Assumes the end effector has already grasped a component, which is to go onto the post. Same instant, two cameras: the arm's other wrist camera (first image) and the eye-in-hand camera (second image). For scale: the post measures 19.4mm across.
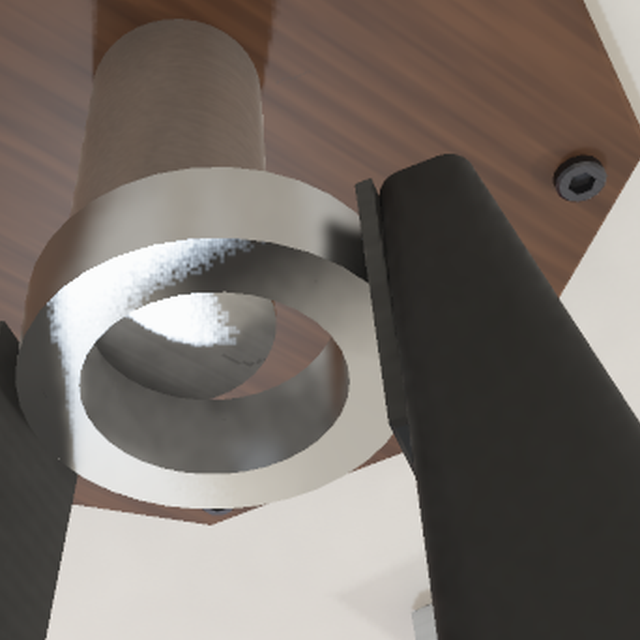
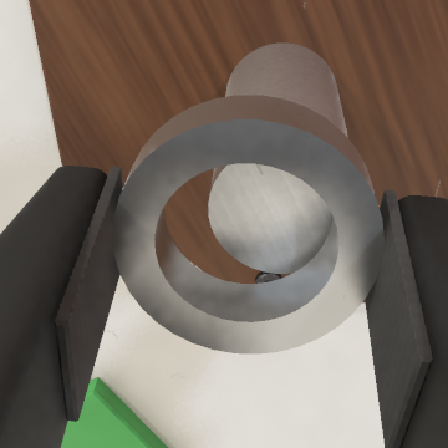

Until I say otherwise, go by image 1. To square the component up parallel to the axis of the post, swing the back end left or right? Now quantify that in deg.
1° left

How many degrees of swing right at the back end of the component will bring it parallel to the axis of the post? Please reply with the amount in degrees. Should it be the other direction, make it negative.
-1

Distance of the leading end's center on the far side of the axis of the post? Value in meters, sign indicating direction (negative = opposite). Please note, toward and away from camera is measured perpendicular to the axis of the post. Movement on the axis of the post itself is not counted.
-0.0023

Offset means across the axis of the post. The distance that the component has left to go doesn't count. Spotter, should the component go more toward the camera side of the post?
No

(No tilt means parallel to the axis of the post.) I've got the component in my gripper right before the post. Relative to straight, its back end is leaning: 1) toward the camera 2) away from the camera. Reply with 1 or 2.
2

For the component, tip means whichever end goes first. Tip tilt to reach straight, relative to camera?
2° away from the camera.
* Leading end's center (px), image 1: (210, 316)
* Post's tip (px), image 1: (164, 328)
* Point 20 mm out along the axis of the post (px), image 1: (154, 512)
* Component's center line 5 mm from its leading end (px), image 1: (212, 359)
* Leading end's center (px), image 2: (247, 213)
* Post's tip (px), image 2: (284, 211)
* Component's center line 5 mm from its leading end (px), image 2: (246, 233)
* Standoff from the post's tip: 0.0009 m
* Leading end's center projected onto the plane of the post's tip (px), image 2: (247, 209)
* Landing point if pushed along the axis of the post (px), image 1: (210, 309)
